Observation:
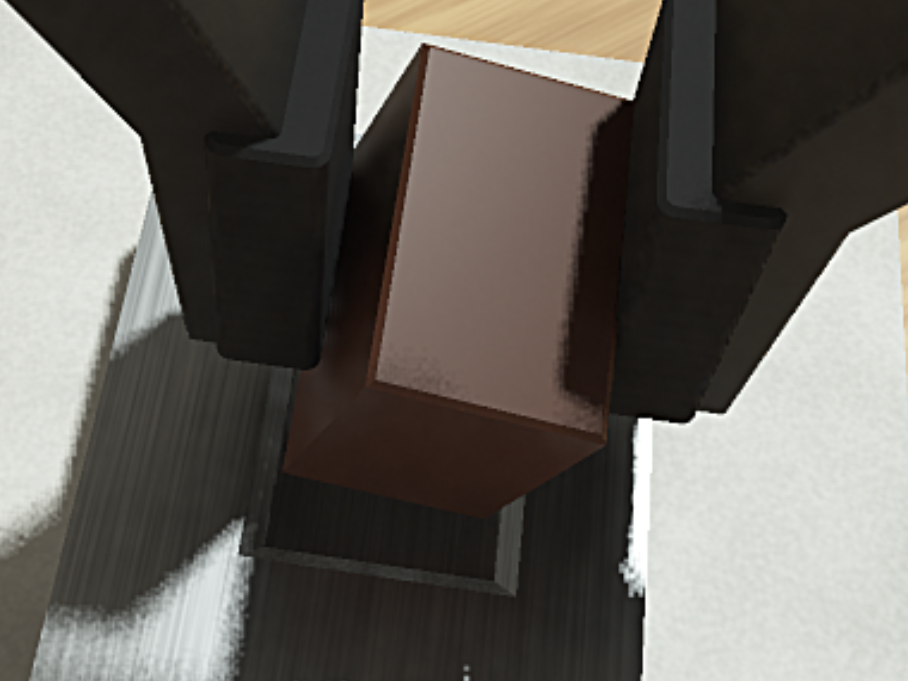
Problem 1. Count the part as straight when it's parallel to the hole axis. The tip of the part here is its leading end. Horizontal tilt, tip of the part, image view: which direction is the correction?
Right
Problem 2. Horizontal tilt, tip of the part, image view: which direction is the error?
Left
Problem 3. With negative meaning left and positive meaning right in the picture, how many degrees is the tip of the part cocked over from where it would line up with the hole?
-13.8°
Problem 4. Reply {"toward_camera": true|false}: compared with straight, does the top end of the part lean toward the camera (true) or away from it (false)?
{"toward_camera": true}
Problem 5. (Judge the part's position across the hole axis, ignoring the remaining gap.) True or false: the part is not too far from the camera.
False
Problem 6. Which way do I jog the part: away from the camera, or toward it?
toward
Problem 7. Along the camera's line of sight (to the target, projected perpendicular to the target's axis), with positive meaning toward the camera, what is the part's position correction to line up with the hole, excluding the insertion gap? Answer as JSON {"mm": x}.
{"mm": 2.2}
